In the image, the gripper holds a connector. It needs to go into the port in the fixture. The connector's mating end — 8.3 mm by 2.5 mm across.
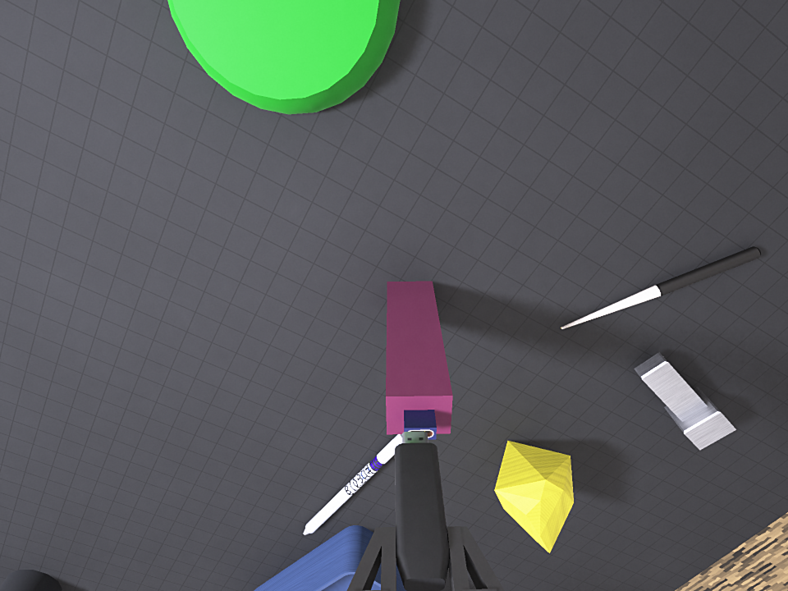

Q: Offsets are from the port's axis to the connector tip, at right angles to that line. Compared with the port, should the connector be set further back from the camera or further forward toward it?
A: Further back
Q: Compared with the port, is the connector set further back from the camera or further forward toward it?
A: Further forward
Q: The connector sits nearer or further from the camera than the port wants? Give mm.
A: Nearer, 9.6 mm.
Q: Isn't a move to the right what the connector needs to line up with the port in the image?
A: Yes
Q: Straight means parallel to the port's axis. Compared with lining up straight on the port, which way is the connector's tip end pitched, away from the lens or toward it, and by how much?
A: Toward the lens, 2°
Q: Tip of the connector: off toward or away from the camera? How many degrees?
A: Toward, 2°
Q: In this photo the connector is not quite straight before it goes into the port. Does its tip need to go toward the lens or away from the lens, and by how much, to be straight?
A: Away from the lens, 2°
